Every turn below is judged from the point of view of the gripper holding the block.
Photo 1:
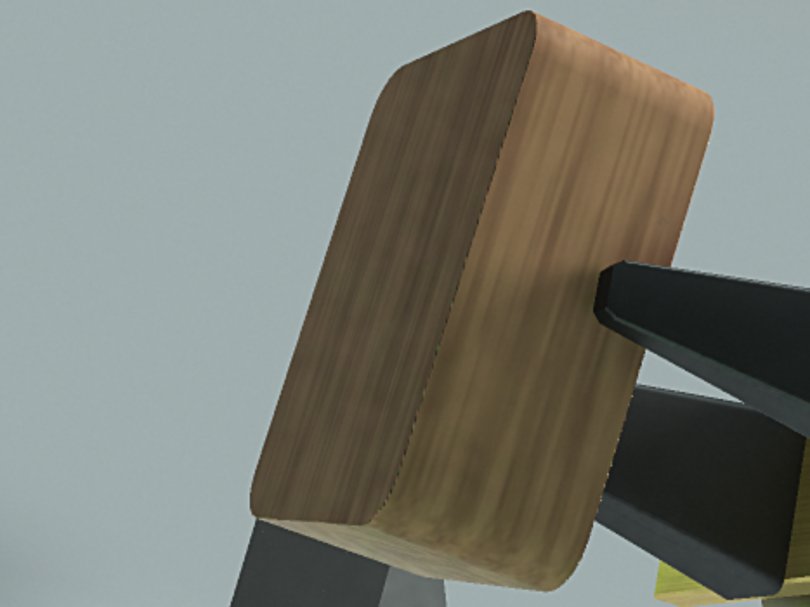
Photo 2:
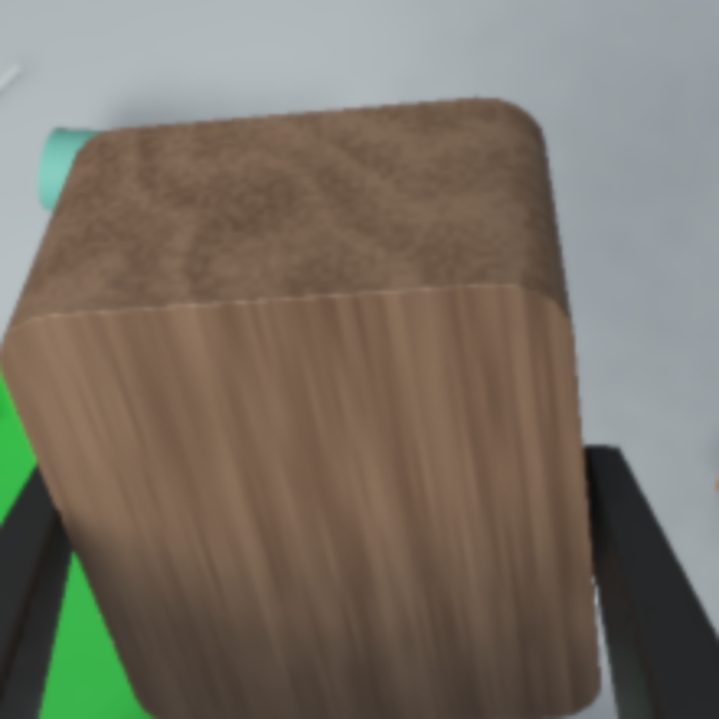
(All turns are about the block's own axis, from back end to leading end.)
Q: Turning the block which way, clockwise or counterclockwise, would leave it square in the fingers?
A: clockwise
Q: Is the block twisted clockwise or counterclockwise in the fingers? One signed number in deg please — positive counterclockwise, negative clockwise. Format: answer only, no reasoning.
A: 8
